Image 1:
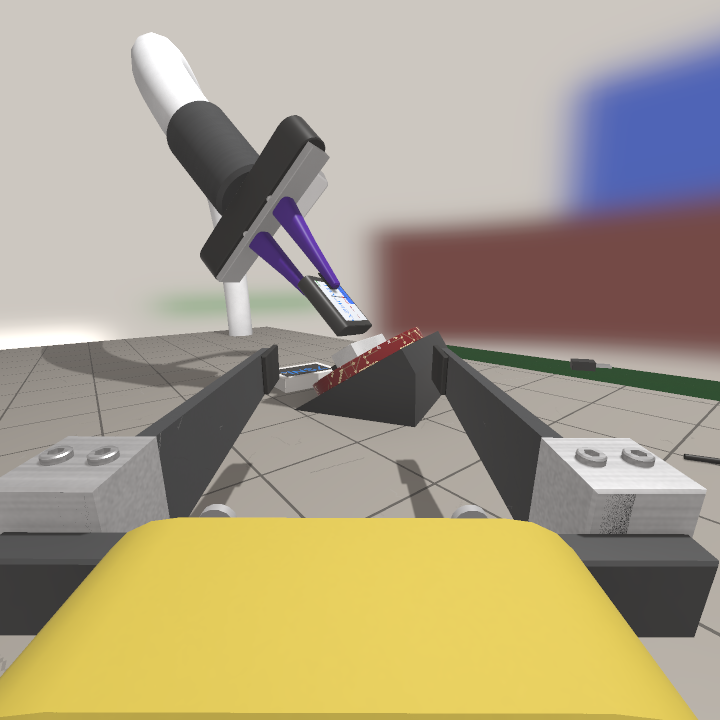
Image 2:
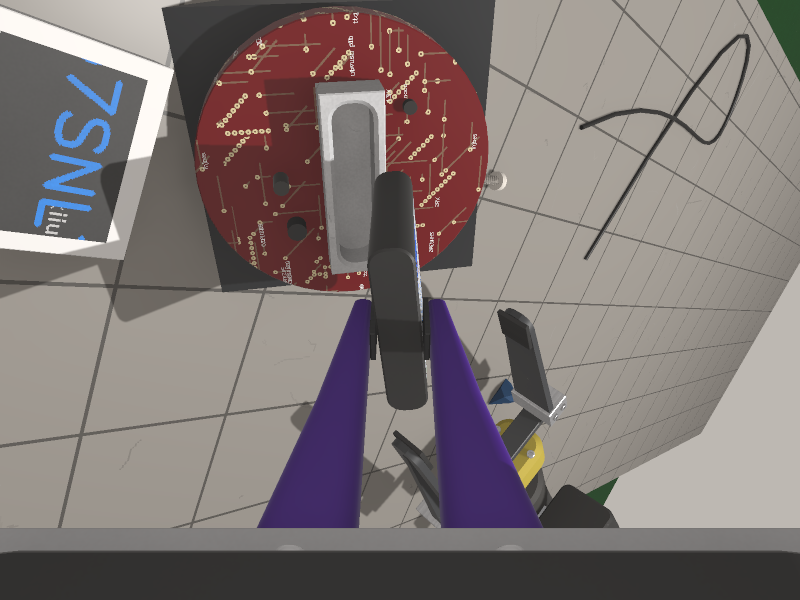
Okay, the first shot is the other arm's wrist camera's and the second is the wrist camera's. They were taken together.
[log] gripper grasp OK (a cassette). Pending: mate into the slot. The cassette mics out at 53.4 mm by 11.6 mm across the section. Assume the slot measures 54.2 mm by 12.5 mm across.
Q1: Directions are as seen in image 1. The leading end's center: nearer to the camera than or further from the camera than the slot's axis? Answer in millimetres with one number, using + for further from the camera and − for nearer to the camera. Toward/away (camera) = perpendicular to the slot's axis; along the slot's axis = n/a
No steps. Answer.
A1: -21
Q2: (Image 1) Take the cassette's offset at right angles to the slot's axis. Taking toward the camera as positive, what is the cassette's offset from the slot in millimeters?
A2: 21 mm
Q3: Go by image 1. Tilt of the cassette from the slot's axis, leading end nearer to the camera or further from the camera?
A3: Nearer
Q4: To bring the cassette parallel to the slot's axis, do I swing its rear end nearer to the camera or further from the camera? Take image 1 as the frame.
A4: Nearer
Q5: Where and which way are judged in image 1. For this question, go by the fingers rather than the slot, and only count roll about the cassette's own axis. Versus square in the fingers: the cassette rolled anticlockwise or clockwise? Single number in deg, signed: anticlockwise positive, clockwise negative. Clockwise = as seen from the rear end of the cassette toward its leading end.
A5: 5
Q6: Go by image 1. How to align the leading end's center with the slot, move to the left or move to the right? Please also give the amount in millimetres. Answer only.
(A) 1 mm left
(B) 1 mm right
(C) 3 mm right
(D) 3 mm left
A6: D
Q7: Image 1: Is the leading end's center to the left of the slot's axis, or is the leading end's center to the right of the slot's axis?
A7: Right
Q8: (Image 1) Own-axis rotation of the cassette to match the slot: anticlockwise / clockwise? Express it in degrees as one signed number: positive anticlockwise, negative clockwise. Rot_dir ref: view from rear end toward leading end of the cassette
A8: -5
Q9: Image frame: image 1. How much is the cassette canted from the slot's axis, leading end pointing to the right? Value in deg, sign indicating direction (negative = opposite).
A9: 9
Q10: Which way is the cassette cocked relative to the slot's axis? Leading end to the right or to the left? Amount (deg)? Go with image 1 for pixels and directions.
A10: Right, 9 degrees
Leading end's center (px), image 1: [356, 330]
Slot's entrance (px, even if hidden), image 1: [358, 343]
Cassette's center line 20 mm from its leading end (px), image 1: [340, 310]
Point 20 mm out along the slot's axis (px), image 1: [346, 322]
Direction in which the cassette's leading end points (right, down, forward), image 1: [0.61, 0.78, -0.16]
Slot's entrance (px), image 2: [356, 191]
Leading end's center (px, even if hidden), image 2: [399, 247]
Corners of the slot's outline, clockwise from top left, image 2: [330, 106], [373, 103], [377, 262], [341, 265]
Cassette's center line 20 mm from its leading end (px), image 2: [399, 281]
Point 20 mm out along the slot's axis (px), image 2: [365, 221]
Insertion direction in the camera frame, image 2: [-0.19, -0.58, 0.79]
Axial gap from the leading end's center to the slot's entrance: 7 mm
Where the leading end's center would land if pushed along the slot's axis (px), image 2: [395, 236]
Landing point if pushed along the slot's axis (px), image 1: [361, 339]
